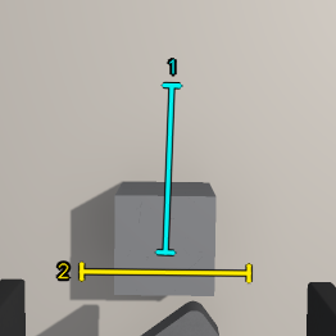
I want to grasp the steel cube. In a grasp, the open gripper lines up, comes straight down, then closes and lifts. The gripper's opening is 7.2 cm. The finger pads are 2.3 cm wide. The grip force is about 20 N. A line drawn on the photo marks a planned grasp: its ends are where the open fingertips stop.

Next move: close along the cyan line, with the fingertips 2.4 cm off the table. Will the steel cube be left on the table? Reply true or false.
true
